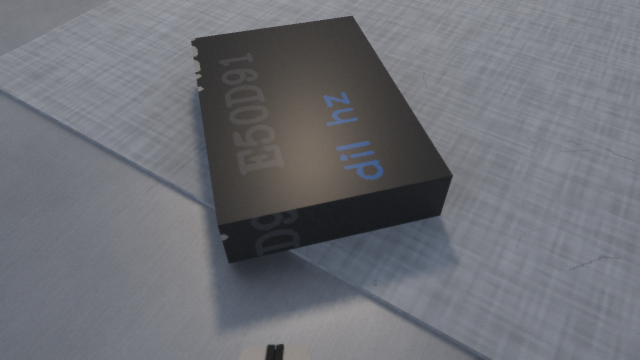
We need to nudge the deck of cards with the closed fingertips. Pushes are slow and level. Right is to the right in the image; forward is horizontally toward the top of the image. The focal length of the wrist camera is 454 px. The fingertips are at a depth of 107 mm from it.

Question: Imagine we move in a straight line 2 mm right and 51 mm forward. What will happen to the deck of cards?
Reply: It slides along with almost no turn.

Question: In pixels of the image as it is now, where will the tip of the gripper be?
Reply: [292, 191]

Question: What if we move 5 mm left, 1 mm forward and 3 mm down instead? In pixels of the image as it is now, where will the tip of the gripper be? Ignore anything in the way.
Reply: [258, 354]

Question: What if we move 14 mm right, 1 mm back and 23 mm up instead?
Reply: [338, 316]
